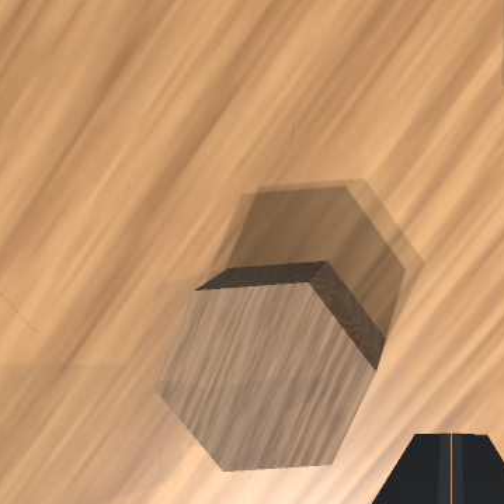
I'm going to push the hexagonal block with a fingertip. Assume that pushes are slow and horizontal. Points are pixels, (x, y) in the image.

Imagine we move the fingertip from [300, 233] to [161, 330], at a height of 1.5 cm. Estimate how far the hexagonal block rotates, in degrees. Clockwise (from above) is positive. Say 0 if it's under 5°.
-24
